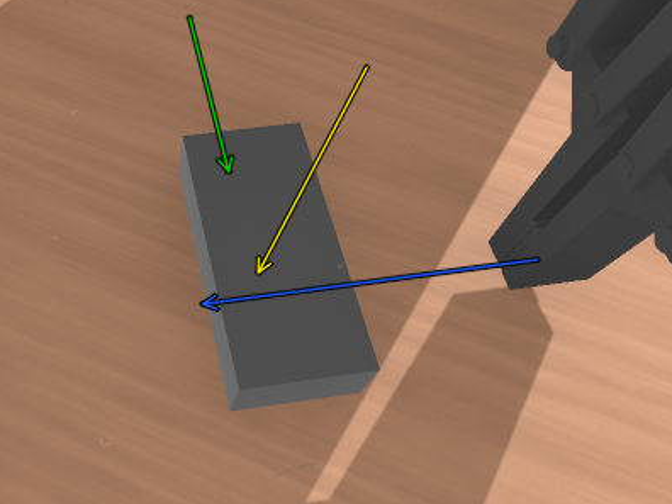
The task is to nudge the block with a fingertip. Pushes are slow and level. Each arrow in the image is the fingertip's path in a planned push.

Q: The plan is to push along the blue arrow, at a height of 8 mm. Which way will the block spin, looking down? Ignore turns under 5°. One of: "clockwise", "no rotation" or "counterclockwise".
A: clockwise
